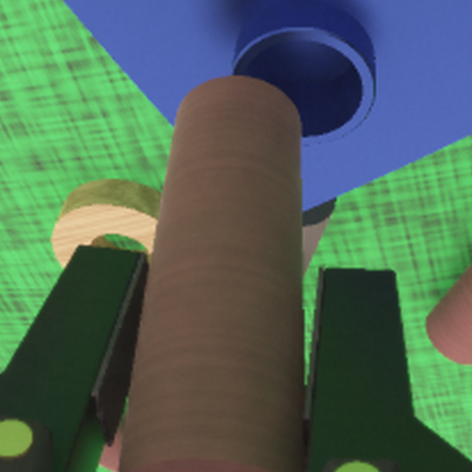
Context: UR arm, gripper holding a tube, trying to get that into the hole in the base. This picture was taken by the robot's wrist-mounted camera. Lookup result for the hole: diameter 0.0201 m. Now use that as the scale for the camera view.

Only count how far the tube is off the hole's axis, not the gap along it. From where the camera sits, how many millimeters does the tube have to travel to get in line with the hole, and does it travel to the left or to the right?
9.5 mm, to the right
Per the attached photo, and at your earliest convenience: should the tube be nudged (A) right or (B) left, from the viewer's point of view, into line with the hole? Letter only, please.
A
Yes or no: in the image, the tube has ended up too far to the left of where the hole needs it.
Yes
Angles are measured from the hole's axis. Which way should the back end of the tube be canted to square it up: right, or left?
It should be canted left.
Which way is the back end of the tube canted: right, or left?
It's canted right.
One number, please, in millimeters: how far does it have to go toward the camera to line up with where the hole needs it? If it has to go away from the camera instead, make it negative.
+2.1 mm
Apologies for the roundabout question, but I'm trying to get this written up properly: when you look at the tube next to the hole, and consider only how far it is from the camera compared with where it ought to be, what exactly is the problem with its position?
It's too far from the camera
